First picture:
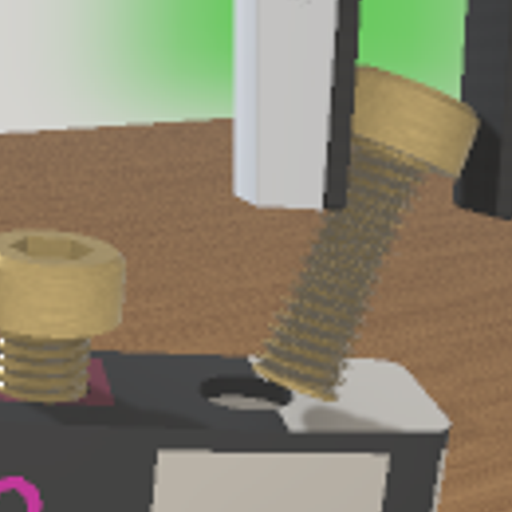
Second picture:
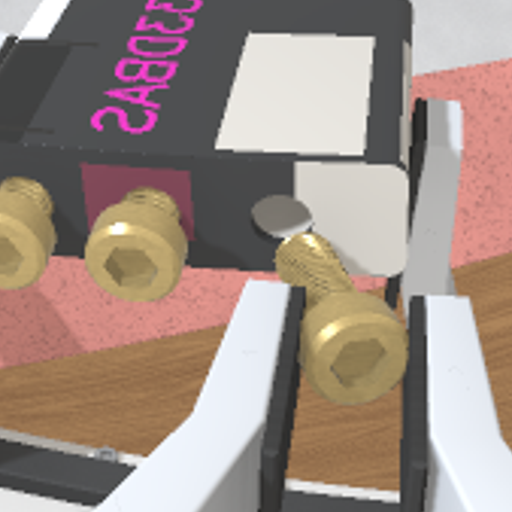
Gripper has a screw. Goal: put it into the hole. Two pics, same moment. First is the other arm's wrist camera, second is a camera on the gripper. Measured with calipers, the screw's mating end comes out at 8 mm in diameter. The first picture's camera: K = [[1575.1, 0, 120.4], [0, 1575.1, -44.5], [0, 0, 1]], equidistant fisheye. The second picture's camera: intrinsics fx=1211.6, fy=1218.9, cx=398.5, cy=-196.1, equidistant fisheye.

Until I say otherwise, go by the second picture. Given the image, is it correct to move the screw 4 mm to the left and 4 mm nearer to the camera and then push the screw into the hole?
Not yet. Tilt the screw's back end 17° to the left and 13° further from the camera, pivoting on its tip. Then make that move, and slide it straight in.
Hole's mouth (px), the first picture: [246, 392]
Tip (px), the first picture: [293, 385]
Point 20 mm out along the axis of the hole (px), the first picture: [271, 166]
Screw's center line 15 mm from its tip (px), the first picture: [362, 219]
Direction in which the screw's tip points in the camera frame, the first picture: [-0.38, 0.92, -0.12]
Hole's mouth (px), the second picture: [281, 221]
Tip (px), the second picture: [303, 257]
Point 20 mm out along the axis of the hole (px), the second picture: [263, 319]
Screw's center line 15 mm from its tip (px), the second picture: [333, 312]
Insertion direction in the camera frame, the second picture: [0.02, -0.28, 0.96]
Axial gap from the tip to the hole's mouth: 2 mm
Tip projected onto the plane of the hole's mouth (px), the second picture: [304, 246]
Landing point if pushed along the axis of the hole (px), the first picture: [290, 410]
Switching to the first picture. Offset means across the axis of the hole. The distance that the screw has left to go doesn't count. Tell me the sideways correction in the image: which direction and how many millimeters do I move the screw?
Left, 4 mm
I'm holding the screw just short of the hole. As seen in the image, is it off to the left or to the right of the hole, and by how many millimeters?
To the right, 4 mm
